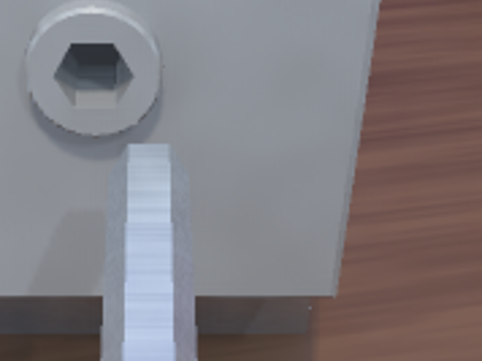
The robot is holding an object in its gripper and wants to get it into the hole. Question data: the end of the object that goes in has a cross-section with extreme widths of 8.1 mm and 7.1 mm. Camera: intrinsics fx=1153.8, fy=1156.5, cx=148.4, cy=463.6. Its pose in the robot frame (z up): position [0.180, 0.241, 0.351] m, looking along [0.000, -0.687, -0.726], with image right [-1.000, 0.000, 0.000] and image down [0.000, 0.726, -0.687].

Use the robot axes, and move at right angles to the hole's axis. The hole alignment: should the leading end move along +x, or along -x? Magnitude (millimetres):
5.9 mm +x

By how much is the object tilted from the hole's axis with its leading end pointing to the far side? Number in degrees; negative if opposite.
0

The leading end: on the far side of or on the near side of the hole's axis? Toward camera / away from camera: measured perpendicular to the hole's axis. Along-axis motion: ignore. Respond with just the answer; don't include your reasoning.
Far side

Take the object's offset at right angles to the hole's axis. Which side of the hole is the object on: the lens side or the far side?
the far side

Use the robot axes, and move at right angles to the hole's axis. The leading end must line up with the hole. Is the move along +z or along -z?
+z

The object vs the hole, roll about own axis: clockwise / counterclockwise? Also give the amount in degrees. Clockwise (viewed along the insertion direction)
0 deg

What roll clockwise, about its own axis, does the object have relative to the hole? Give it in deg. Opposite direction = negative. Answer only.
0

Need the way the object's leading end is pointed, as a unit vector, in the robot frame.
[0.00, -1.00, 0.00]

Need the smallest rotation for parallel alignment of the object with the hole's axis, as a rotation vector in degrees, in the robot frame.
[0, 0, 0]

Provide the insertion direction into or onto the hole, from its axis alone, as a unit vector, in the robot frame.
[0.00, -1.00, 0.00]
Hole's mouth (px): [93, 76]
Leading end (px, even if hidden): [148, 172]
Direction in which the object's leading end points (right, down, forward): [0.00, -0.73, 0.69]
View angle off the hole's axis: 28 deg
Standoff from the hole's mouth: 11.7 mm
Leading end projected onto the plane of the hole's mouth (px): [148, 112]
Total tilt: 0 deg
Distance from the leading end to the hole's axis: 7.2 mm
